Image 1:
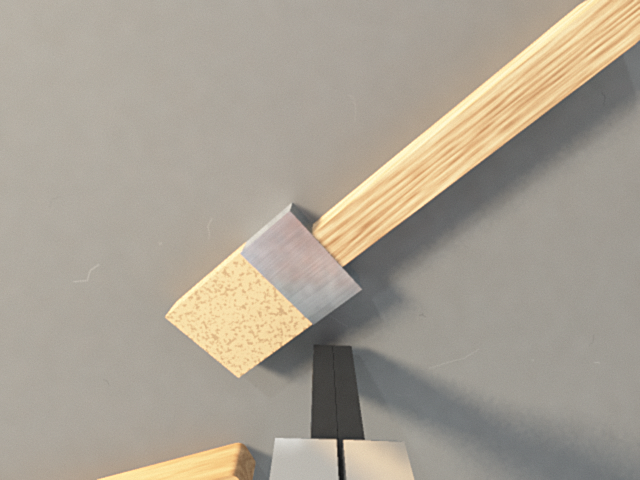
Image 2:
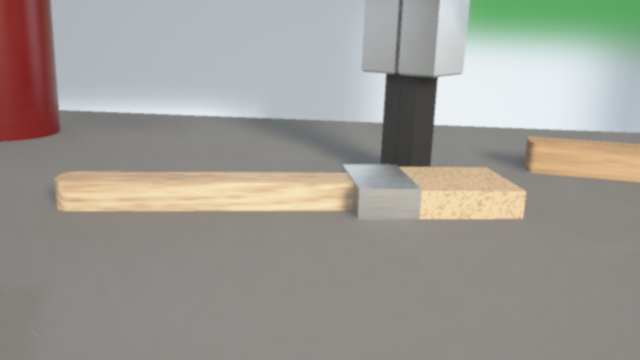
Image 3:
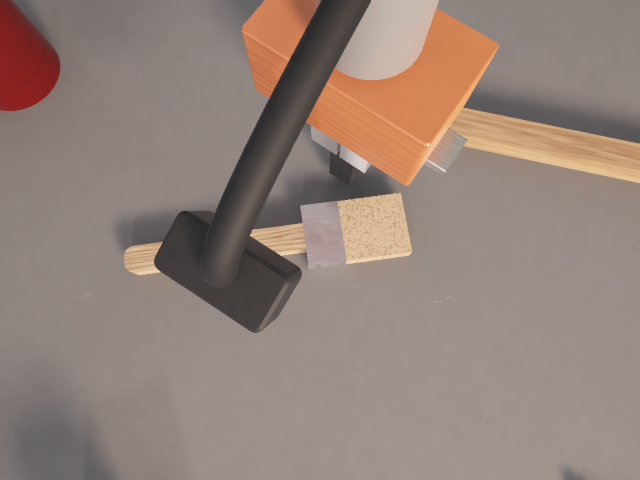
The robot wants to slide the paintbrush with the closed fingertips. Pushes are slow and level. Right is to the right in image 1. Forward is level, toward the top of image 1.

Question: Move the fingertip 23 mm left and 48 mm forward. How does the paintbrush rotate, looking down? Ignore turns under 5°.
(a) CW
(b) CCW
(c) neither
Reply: a

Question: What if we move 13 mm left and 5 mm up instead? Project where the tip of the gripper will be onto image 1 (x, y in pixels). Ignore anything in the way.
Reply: [302, 371]
